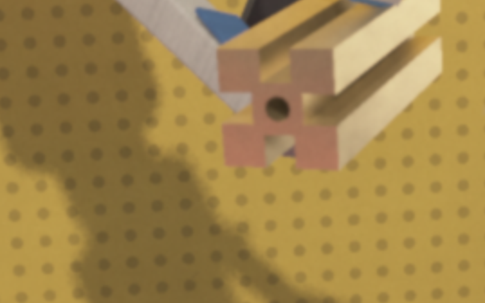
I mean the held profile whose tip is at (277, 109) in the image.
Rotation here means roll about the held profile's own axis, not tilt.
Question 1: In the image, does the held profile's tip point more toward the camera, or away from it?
toward

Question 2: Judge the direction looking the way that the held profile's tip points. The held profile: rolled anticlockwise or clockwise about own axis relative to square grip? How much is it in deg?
clockwise, 29.3°

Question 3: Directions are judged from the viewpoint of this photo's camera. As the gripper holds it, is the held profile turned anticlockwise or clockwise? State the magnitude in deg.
anticlockwise, 29.3°
